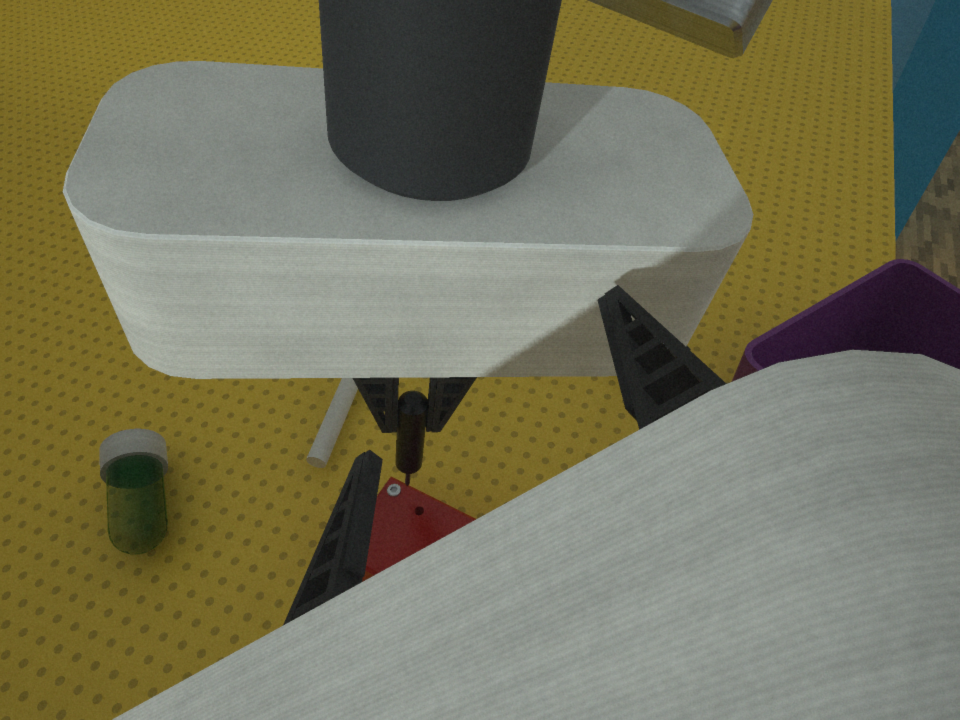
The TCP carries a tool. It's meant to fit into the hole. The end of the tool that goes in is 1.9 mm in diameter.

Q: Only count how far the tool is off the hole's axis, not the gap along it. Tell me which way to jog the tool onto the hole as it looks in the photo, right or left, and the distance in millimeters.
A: Right, 2.3 millimeters
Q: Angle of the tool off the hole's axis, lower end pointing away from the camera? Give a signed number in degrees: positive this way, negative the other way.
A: 2.6
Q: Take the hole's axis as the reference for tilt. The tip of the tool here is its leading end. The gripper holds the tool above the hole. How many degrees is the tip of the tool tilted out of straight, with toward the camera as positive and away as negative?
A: -2.6°
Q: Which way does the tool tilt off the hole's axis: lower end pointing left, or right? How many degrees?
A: left, 8.2°
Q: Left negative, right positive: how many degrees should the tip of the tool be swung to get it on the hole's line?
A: 8.2°
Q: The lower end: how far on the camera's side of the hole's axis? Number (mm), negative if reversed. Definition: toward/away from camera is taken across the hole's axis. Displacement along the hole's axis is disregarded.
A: -7.5
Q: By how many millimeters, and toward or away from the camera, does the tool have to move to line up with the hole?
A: 7.5 mm toward the camera.
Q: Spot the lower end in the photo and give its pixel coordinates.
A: [407, 486]
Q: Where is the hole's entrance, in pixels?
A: [419, 510]
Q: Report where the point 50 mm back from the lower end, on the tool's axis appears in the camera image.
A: [412, 410]
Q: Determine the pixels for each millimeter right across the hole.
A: 2.7
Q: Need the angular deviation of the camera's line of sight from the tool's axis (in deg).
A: 28.4°
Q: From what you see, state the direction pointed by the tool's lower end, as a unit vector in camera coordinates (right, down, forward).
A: [-0.12, 0.63, 0.77]
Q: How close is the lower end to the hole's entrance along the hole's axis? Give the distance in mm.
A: 7.1 mm
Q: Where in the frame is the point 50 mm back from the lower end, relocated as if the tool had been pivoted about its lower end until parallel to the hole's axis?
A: [388, 409]
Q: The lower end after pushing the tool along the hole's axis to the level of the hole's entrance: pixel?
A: [409, 495]
